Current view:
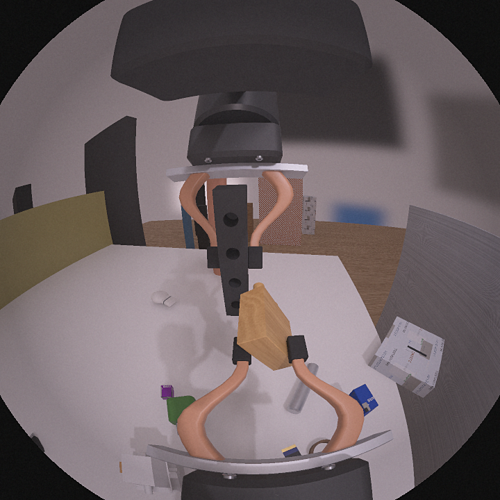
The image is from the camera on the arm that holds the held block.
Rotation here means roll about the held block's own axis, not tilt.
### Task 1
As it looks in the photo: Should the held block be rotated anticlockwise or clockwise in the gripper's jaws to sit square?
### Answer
clockwise
